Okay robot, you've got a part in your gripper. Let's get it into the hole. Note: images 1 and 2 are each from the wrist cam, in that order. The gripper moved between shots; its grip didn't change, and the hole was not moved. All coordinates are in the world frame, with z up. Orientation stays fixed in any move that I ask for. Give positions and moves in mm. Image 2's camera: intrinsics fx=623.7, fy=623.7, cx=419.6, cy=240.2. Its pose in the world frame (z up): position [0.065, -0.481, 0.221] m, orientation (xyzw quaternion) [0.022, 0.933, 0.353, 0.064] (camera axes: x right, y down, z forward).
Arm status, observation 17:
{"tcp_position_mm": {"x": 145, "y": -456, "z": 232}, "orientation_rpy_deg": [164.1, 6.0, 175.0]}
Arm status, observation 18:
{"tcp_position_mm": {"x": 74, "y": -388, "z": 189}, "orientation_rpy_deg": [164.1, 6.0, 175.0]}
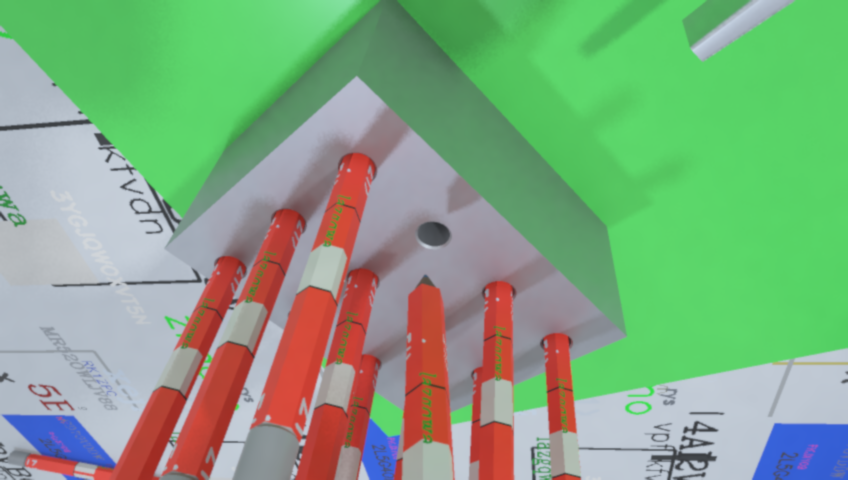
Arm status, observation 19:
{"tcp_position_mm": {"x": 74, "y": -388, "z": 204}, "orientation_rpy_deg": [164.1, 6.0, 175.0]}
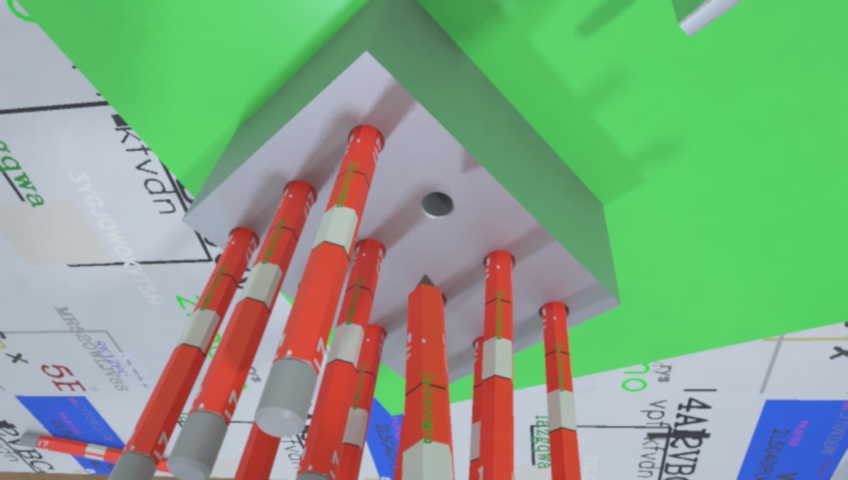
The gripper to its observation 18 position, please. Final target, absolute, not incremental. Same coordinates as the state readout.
{"x": 74, "y": -388, "z": 189}
